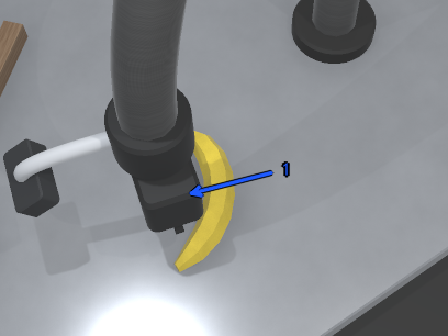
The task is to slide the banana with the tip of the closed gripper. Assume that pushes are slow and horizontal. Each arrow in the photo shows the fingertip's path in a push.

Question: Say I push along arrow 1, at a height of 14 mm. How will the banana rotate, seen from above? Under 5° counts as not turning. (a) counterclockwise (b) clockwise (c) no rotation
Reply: a
